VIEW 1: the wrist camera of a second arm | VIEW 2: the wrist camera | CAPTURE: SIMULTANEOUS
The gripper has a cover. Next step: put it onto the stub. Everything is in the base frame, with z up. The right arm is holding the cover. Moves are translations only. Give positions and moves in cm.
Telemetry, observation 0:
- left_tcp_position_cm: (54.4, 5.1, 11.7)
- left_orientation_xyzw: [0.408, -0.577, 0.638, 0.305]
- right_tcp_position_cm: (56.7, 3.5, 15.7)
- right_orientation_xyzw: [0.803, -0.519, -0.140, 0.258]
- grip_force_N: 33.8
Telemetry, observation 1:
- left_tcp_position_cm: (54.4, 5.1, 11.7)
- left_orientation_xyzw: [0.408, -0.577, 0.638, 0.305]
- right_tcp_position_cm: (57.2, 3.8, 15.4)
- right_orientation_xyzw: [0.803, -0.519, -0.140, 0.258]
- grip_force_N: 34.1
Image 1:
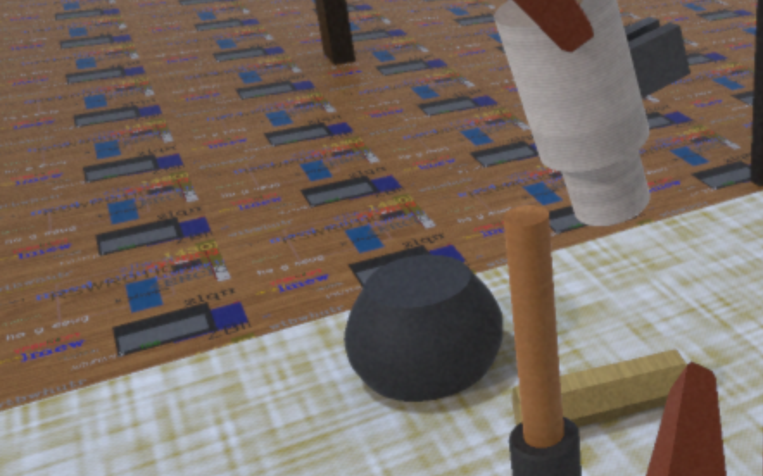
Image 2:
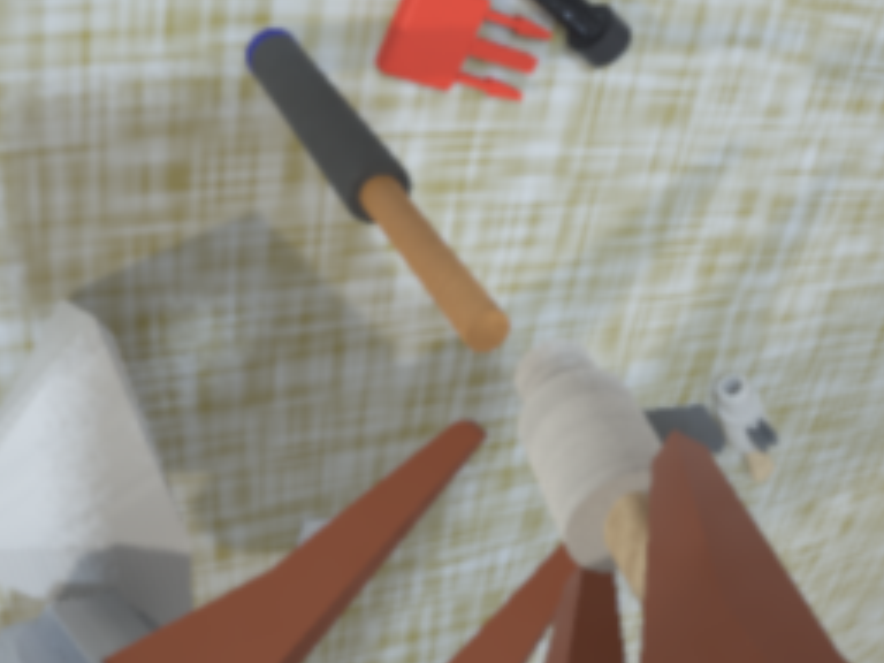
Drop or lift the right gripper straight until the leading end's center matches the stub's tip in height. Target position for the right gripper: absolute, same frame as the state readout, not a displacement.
(57.2, 3.8, 15.2)
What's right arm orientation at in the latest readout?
[0.803, -0.519, -0.140, 0.258]
